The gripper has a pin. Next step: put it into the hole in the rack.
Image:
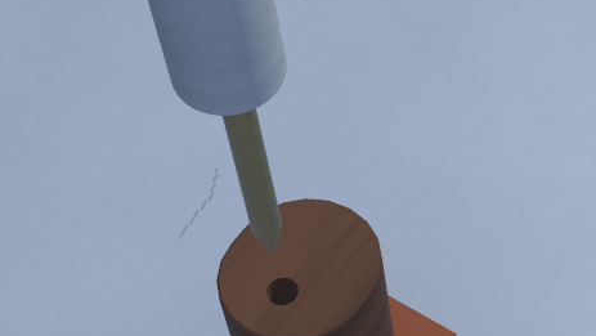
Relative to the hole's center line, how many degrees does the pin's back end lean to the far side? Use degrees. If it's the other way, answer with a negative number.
-0.2
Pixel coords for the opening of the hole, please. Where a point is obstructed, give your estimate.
(282, 291)
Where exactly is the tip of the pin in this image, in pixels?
(272, 250)
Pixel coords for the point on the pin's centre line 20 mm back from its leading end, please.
(250, 161)
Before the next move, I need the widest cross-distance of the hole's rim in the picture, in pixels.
32
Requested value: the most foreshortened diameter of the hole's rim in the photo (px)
27
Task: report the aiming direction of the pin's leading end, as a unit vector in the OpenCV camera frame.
[-0.03, 0.52, 0.86]
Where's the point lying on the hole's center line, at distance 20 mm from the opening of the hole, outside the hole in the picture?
(261, 207)
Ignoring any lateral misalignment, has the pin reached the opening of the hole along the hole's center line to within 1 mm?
No
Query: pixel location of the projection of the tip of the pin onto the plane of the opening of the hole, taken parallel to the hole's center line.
(282, 291)
